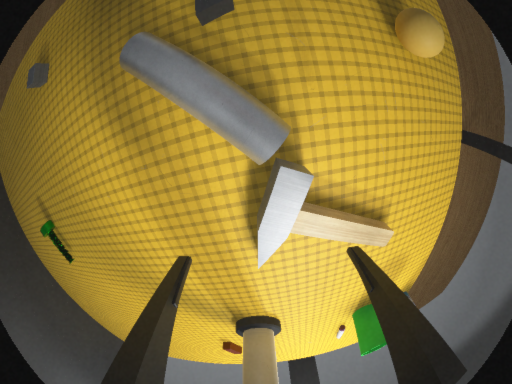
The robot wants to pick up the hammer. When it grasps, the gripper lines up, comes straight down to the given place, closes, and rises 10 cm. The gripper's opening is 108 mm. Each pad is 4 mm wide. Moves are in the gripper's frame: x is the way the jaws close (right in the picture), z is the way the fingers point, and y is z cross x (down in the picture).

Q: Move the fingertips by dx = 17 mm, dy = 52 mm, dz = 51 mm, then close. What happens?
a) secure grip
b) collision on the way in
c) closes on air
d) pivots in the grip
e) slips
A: d

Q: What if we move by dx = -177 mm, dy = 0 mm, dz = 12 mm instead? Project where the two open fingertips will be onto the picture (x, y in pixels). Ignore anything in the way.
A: (67, 231) and (125, 241)

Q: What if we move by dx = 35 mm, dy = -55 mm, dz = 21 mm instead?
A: (238, 167) and (385, 166)

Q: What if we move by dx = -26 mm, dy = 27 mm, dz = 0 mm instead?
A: (170, 278) and (307, 278)

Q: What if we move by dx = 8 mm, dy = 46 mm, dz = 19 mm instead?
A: (217, 278) and (332, 270)

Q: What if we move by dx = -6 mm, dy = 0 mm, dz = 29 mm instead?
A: (193, 233) and (325, 227)

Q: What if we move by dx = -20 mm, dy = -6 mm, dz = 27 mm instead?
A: (175, 227) and (311, 223)

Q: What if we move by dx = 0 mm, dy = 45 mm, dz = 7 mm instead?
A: (206, 288) and (329, 280)
